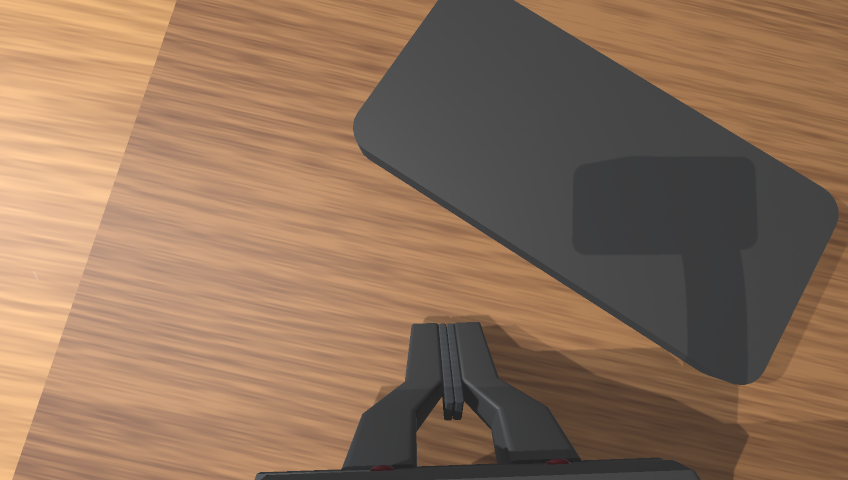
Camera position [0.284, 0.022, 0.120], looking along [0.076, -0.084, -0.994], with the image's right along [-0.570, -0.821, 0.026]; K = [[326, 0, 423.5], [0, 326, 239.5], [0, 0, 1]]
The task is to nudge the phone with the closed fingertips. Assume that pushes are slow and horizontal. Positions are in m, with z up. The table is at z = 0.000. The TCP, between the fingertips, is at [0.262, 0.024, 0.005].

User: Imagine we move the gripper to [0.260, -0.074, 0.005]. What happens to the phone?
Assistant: It slides, and turns counterclockwise by about 35° (seen from above).

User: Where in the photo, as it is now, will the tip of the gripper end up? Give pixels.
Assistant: [665, 181]

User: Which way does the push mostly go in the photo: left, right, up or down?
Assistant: right

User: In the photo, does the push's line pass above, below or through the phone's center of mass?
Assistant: Below it

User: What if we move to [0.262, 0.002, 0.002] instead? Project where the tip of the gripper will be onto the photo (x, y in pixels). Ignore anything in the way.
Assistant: [496, 294]

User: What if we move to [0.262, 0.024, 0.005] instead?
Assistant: [445, 333]
